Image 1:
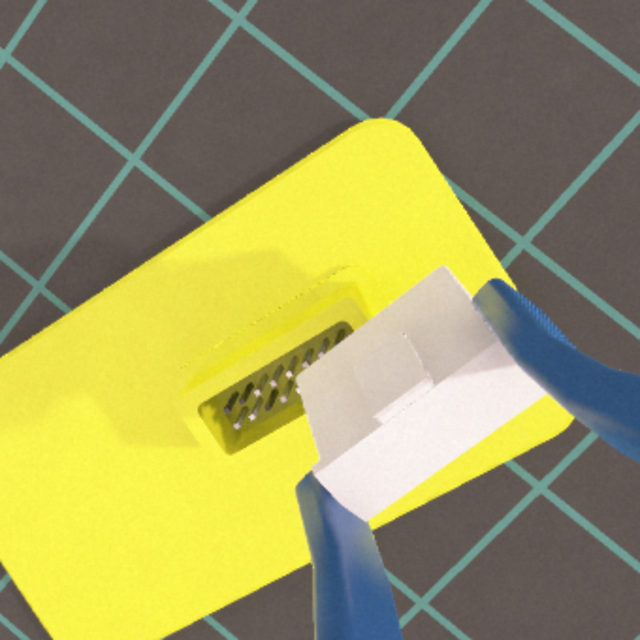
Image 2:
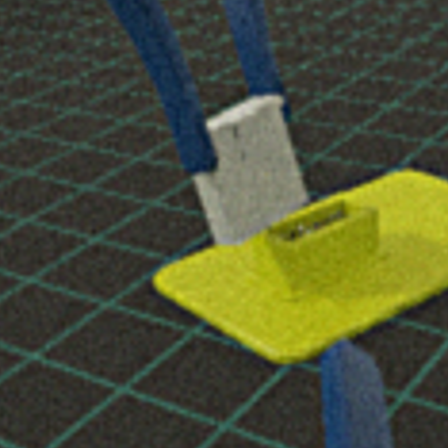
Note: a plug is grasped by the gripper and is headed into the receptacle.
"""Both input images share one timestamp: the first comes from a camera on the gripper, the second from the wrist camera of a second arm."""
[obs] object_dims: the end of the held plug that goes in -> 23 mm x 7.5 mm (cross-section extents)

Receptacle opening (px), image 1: (284, 389)
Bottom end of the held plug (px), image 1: (385, 342)
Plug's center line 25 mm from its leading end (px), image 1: (431, 432)
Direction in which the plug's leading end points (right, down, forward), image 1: [0.05, -0.35, 0.93]
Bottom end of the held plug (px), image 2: (263, 223)
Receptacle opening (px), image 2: (316, 219)
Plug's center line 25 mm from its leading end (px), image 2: (229, 116)
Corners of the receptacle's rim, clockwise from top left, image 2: (264, 230), (341, 198), (366, 208), (288, 242)
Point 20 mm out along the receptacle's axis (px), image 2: (312, 137)
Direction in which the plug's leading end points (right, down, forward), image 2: [0.30, 0.93, 0.19]
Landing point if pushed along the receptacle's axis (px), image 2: (264, 240)
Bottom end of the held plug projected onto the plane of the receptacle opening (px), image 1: (386, 334)

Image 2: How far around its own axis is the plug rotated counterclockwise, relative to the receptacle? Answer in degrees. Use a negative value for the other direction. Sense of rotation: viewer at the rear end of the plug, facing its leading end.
6

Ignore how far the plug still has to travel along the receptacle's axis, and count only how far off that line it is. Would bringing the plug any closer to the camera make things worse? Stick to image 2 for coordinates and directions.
Yes

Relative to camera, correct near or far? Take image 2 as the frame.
Far

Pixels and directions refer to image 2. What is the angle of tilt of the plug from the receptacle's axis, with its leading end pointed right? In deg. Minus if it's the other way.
14

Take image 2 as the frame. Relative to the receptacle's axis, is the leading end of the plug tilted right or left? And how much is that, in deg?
Right, 14 deg

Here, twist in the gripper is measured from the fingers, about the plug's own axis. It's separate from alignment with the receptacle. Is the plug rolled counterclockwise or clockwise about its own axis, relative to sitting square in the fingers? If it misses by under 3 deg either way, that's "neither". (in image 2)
Clockwise

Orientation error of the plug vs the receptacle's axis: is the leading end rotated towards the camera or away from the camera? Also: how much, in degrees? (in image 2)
Towards, 7 deg

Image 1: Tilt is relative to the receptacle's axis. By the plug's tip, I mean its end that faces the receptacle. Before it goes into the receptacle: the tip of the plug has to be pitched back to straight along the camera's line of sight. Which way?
Away from the lens

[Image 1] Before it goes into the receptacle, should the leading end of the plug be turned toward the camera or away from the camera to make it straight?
away
